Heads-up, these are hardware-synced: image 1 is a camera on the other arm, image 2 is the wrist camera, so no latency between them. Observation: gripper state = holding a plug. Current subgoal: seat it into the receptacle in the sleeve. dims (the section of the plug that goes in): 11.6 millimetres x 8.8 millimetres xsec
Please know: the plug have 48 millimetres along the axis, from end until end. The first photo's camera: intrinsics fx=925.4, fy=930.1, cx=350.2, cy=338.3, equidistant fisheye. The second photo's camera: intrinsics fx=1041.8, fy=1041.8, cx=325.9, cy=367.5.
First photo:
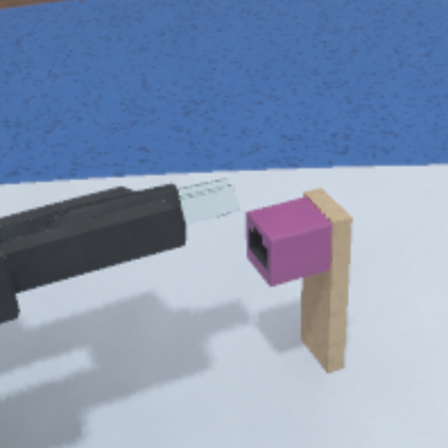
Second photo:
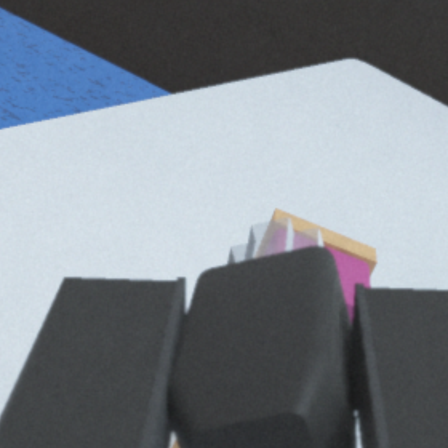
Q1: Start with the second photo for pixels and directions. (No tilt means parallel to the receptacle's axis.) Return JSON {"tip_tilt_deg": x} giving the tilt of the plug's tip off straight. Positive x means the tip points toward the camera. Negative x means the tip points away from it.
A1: {"tip_tilt_deg": -2}
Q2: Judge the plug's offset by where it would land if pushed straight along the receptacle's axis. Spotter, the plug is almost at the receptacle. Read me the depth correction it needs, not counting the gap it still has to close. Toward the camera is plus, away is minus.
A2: -13.6 mm
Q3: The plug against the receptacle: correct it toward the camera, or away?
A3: away
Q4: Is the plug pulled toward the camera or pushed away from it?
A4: pulled
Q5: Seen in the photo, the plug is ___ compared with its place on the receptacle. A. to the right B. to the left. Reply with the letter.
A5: B
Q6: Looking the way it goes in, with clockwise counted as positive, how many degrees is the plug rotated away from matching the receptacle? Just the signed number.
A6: -37
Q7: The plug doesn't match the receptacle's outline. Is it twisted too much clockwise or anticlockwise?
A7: anticlockwise
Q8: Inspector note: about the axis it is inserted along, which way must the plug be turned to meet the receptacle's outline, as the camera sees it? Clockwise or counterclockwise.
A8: clockwise
